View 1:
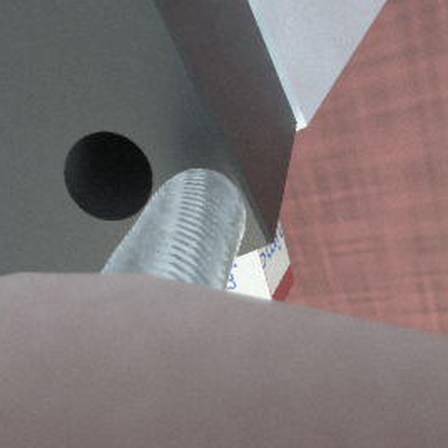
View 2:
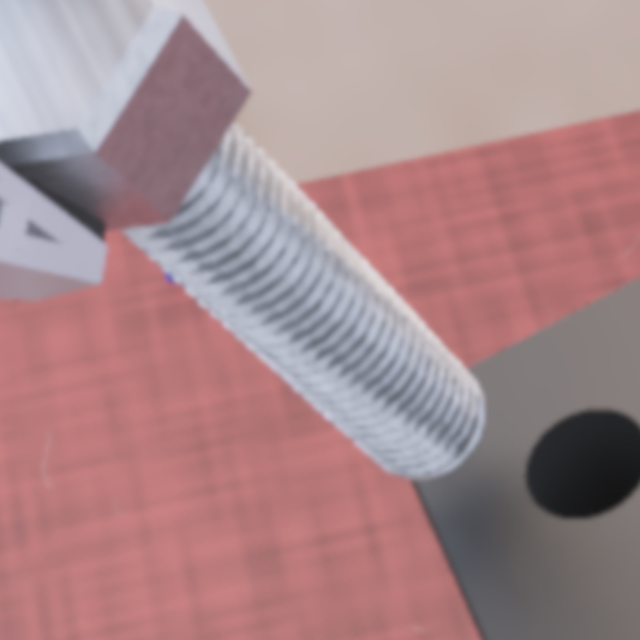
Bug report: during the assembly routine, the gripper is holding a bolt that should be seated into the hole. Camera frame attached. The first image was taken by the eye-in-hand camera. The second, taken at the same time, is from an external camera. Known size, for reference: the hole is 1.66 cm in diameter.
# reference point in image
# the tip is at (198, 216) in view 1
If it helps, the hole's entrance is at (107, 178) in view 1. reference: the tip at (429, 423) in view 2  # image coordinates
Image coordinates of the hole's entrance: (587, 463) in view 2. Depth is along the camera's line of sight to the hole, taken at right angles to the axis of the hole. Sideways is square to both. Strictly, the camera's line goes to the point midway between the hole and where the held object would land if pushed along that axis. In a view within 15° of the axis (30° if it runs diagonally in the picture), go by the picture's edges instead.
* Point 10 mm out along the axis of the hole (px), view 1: (93, 204)
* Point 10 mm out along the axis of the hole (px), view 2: (563, 419)
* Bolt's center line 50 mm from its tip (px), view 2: (245, 242)
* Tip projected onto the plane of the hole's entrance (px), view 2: (455, 466)
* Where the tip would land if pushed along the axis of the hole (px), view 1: (207, 189)
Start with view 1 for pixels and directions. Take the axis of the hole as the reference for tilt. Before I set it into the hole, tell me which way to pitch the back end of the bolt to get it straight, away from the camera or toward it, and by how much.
Away from the camera by 11°
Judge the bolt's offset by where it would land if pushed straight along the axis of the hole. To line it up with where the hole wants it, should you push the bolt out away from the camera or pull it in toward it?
Push out
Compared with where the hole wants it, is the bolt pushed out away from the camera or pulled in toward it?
Pulled in
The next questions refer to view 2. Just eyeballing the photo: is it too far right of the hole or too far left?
It's too far left.
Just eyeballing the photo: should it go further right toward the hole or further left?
It should go further right.
